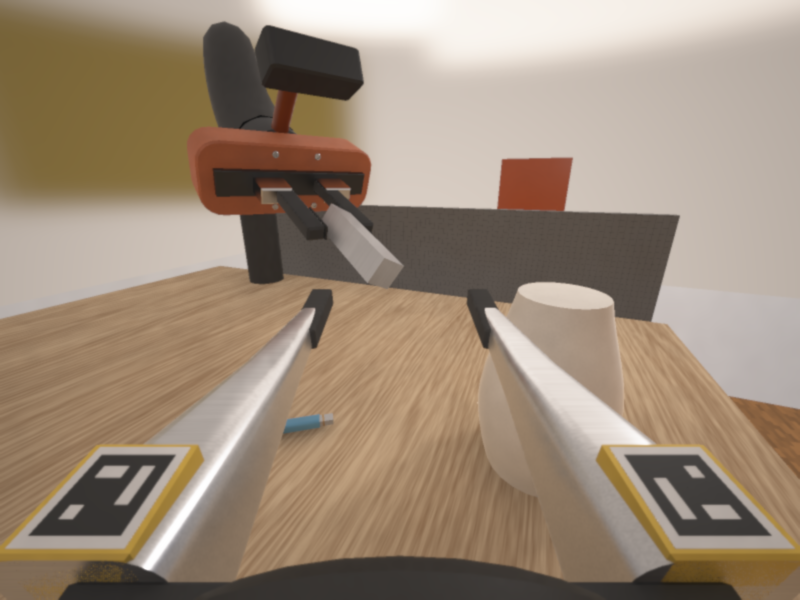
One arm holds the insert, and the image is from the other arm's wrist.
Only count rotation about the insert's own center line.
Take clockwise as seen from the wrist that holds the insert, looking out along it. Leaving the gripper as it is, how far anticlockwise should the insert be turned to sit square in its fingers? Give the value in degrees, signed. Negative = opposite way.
-27
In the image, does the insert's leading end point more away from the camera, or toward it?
Toward
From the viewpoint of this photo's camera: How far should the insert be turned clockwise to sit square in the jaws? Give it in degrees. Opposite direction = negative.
-27
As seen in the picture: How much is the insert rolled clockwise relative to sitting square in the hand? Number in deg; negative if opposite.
+27
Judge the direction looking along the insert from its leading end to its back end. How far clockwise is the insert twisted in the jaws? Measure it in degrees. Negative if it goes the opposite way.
+27
